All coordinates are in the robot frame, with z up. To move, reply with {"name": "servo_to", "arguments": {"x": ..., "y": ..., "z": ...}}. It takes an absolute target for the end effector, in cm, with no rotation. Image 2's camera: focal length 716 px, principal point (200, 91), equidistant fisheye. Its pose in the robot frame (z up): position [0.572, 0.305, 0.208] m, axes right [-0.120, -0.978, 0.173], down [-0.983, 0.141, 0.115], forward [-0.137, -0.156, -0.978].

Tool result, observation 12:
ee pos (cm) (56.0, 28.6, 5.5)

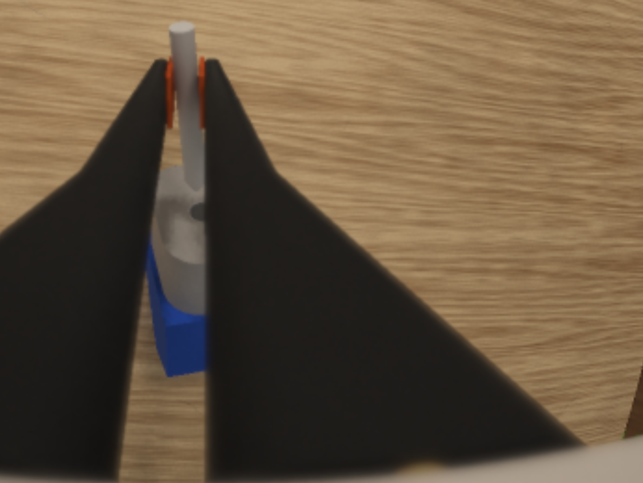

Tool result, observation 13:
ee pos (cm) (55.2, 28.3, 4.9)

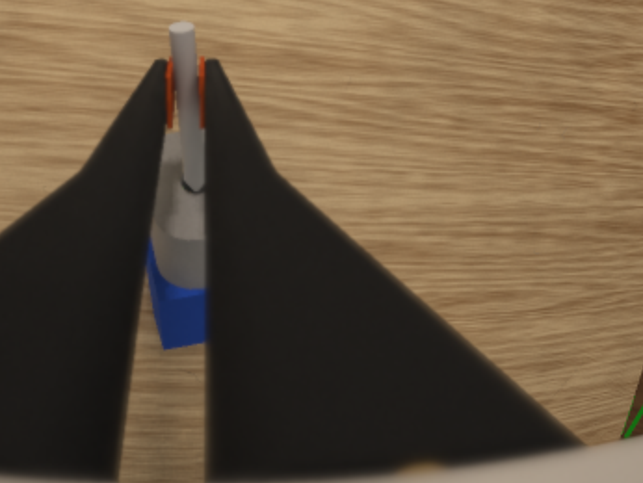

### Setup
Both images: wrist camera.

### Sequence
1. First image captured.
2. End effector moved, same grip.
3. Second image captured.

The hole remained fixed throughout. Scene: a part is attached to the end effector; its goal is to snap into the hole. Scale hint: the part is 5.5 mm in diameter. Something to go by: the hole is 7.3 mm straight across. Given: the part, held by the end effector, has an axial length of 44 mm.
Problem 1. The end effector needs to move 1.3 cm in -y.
{"name": "servo_to", "arguments": {"x": 55.2, "y": 27.0, "z": 4.9}}
